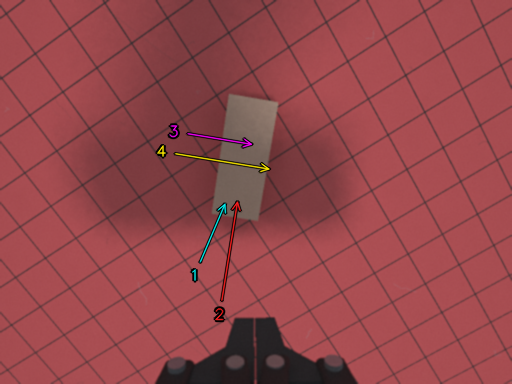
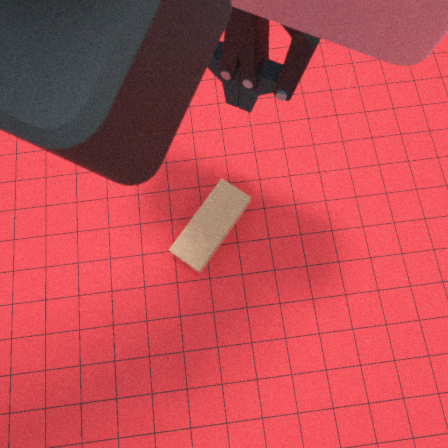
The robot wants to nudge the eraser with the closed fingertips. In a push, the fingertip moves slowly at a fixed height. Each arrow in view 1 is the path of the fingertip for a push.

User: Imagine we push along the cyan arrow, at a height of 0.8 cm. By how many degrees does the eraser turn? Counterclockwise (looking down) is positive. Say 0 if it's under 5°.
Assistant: 0
